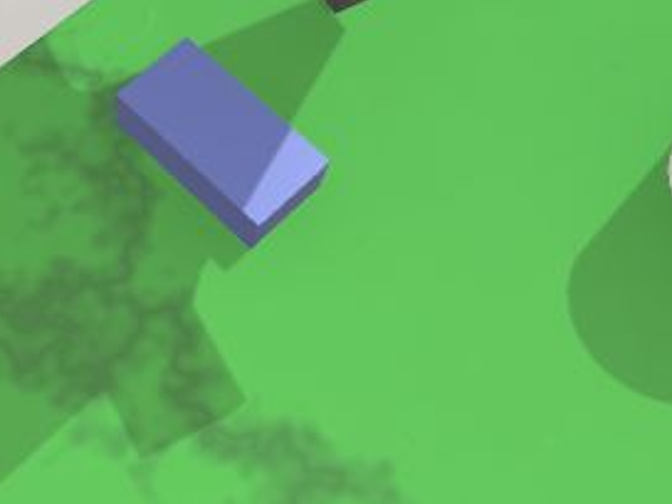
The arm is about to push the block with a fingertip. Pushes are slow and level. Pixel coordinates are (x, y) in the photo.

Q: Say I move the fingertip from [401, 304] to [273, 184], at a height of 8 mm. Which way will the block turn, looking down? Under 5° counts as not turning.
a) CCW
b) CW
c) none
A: c
